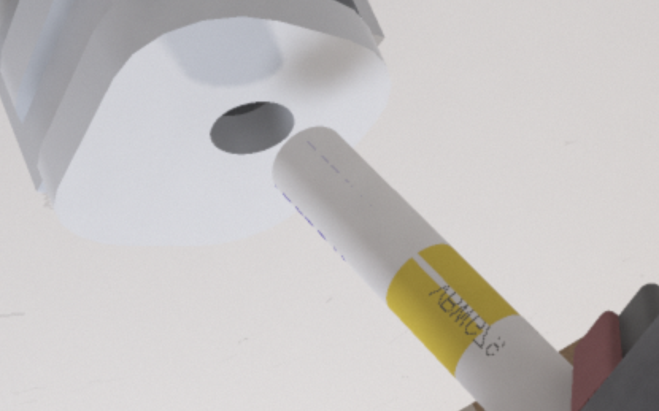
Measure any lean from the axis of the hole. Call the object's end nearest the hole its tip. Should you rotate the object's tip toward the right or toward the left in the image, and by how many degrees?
Toward the right, 16°
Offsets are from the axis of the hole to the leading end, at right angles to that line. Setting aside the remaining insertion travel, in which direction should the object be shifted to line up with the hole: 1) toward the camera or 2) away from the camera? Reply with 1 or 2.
2
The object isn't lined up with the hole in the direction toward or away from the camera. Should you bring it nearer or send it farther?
Farther
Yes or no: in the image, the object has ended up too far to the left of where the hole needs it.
No
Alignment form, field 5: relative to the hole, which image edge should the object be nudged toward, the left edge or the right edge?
Left edge
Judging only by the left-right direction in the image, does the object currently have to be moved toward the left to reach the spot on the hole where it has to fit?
Yes
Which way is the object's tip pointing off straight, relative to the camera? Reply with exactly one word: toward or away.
away
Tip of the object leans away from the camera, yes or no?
Yes
